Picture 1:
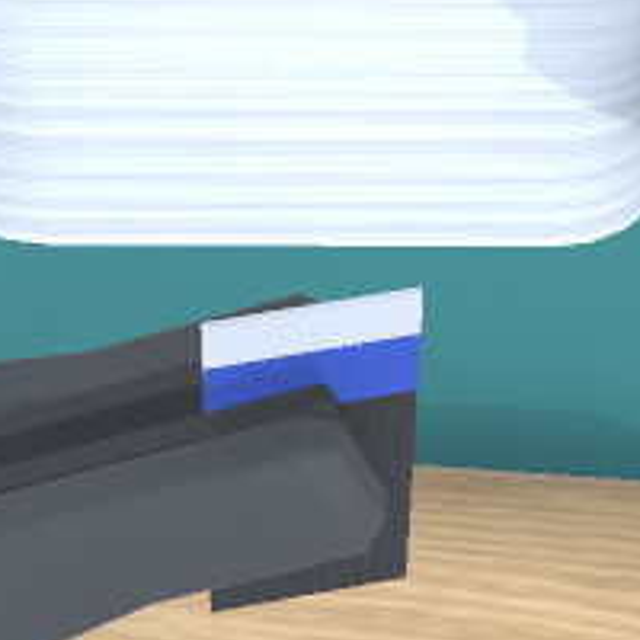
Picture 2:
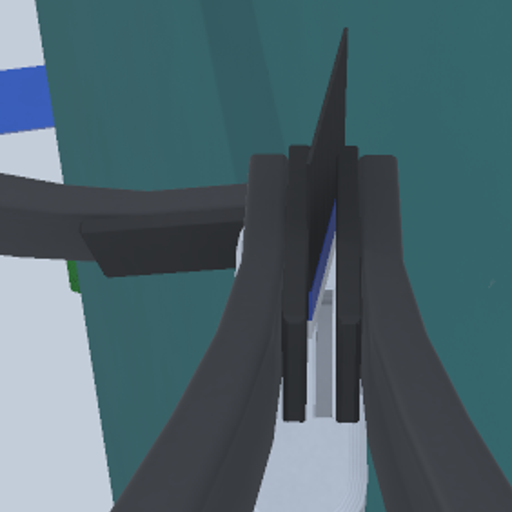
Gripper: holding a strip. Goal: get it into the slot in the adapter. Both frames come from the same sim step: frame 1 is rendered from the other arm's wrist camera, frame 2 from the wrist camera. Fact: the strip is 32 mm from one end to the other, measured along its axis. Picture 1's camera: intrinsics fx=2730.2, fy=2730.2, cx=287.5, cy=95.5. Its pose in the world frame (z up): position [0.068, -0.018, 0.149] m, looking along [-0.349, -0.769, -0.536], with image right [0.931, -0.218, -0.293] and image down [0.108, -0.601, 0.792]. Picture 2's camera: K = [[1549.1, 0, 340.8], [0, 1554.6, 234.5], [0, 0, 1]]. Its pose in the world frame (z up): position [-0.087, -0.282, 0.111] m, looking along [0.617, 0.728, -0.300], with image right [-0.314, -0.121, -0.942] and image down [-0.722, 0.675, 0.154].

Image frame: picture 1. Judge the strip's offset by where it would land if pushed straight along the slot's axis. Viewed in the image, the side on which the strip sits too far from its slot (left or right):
Right

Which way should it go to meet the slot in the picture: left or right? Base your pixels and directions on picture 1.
Left

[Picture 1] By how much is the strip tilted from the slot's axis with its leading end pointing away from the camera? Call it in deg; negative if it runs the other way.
0

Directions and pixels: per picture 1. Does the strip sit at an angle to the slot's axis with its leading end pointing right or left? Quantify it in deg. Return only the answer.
0°

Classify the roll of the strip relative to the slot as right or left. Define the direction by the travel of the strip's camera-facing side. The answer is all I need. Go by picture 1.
right

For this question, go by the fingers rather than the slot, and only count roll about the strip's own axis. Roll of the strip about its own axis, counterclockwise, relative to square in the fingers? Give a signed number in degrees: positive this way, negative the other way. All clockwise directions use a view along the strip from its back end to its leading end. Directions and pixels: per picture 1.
-12
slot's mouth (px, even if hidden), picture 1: (304, 135)
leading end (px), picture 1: (312, 308)
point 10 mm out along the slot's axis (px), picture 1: (303, 244)
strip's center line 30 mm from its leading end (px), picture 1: (309, 573)
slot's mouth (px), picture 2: (324, 350)
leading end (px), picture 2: (325, 276)
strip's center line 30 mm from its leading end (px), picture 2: (327, 110)
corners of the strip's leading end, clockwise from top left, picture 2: (337, 217), (343, 218), (312, 338), (306, 337)
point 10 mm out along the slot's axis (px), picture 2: (324, 309)
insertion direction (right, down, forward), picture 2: [-0.02, 0.50, 0.86]
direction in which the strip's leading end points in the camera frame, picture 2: [-0.02, 0.50, 0.86]
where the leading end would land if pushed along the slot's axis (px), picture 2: (324, 346)
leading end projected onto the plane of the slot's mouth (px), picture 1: (314, 135)

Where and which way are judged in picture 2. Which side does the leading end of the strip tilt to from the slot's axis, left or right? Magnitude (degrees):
0°
